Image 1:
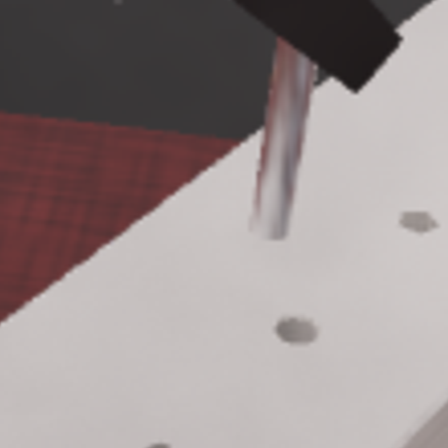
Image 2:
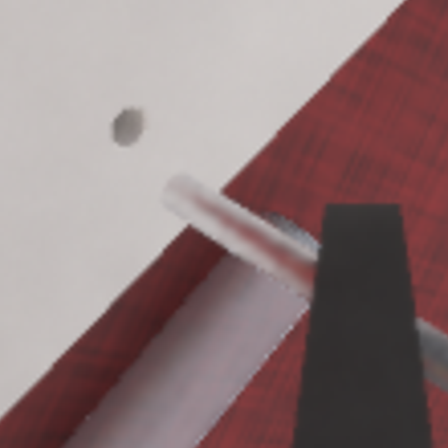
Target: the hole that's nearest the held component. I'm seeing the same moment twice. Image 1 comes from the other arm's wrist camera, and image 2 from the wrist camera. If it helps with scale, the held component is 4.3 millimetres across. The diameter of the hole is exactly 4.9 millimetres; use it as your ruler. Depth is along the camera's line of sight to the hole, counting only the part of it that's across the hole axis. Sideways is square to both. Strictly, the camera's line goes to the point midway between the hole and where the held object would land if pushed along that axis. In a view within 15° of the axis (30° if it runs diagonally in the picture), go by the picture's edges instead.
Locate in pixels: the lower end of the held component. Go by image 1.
(269, 229)

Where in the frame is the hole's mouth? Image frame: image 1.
(296, 329)

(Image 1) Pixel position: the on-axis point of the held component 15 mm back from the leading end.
(288, 110)

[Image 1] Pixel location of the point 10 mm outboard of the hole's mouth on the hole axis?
(307, 257)

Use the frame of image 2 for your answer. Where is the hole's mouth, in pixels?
(130, 127)

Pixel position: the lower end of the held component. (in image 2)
(177, 191)

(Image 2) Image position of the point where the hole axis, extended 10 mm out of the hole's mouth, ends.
(186, 159)

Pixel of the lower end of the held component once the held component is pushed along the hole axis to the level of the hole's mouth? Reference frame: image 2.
(91, 140)

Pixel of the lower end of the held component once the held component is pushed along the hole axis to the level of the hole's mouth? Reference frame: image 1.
(254, 339)

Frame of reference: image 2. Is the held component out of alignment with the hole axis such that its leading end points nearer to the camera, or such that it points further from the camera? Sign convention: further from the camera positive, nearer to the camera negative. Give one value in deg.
-1.3

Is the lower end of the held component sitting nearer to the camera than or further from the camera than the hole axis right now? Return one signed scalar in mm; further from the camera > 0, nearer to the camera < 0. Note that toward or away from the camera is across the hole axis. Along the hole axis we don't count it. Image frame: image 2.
-4

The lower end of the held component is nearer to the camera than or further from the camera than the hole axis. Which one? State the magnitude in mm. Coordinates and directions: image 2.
4 mm nearer

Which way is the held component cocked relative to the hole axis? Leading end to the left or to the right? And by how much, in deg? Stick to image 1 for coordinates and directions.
1.1 degrees left
